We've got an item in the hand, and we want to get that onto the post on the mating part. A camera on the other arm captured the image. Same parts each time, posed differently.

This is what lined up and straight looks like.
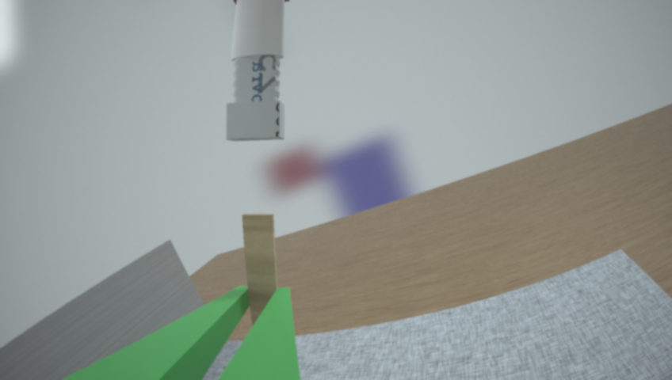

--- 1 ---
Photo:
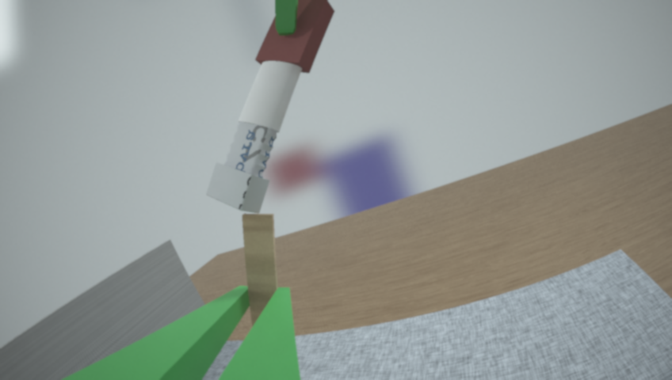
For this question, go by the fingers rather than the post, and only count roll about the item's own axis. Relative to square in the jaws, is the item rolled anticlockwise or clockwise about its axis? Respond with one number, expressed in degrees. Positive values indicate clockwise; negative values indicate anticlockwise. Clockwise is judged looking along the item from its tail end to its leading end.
27
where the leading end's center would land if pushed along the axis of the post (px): (232, 213)

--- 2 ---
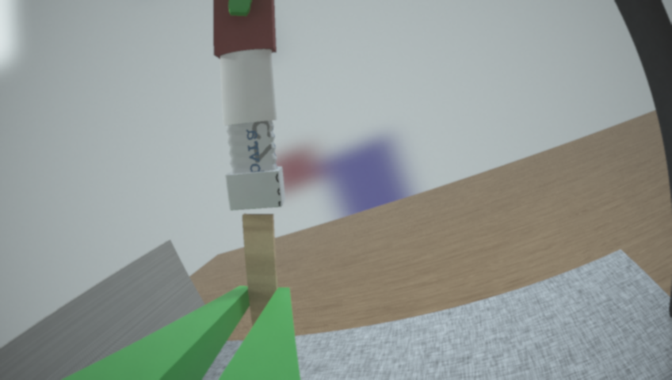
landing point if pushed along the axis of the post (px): (258, 213)

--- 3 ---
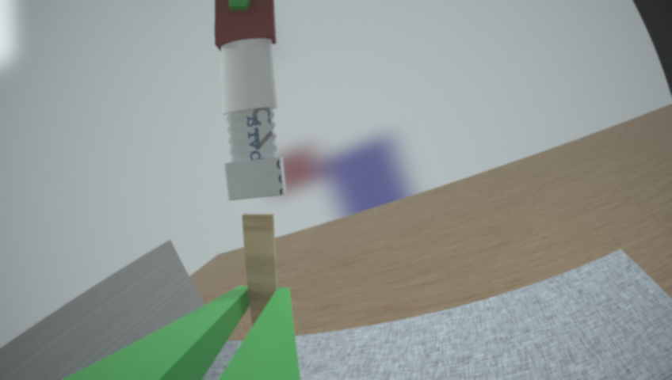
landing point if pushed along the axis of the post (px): (259, 215)

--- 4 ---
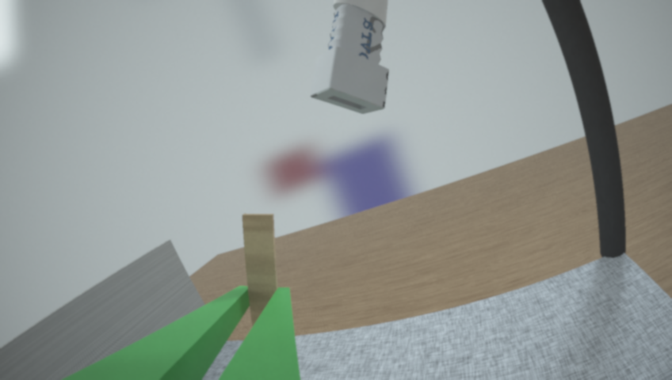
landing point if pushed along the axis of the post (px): (348, 226)

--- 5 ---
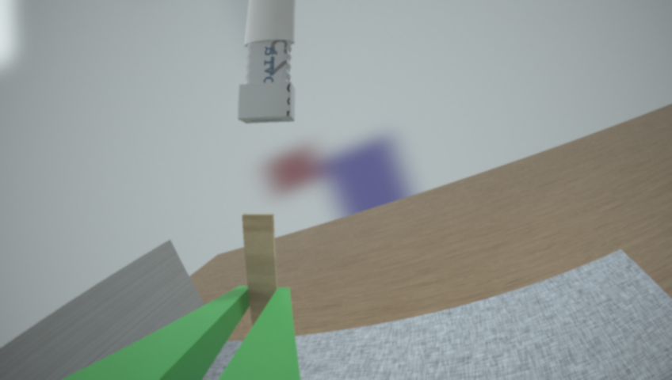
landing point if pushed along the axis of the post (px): (268, 212)

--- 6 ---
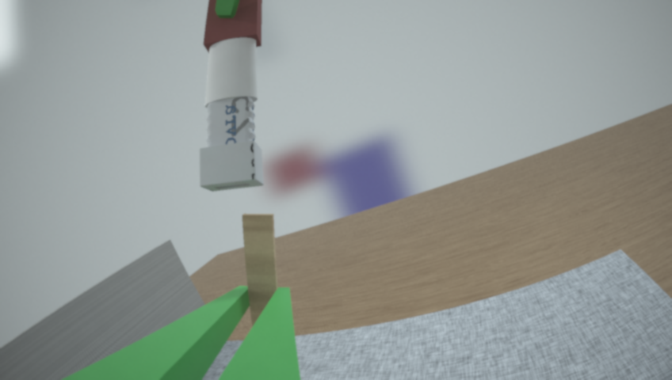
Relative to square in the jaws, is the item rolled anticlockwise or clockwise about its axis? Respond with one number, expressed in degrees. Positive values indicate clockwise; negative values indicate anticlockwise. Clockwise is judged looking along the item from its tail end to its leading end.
-1
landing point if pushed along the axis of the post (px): (234, 219)
